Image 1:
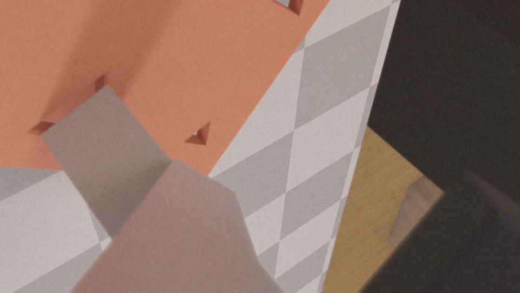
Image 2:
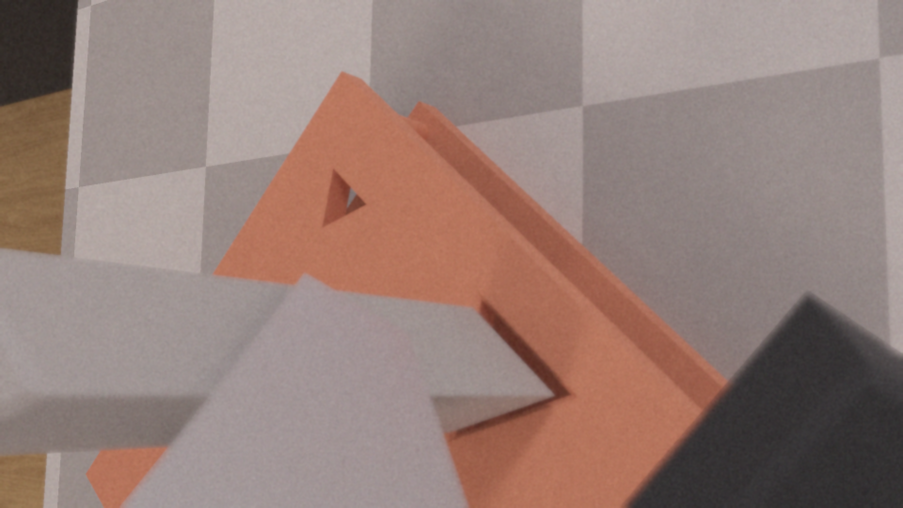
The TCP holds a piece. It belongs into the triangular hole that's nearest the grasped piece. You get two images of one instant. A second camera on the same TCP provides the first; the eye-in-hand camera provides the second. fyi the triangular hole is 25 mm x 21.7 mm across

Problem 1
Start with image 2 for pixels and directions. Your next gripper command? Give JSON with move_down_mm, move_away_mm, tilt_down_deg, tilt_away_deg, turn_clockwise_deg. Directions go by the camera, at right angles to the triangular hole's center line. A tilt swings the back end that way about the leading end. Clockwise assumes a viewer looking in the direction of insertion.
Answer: {"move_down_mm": -0.5, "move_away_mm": 0.2, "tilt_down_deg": 0, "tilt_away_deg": 0, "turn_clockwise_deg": 0}
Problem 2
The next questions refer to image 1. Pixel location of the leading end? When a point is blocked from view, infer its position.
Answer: (83, 119)
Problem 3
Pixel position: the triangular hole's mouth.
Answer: (81, 116)
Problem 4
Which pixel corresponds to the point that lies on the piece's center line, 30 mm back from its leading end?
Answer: (137, 190)
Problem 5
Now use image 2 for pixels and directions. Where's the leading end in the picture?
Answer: (494, 378)
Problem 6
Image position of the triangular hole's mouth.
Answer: (498, 375)
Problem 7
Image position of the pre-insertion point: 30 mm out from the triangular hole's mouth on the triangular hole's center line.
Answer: (391, 372)
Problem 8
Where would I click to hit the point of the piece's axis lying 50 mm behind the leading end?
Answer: (290, 373)
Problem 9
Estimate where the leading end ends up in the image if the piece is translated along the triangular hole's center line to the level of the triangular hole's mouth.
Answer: (499, 378)
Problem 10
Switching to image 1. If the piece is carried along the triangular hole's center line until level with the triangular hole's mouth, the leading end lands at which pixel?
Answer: (80, 115)
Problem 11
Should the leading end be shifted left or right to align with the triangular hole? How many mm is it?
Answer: 0 mm
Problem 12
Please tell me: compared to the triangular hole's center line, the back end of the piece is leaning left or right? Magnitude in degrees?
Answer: 0.0°
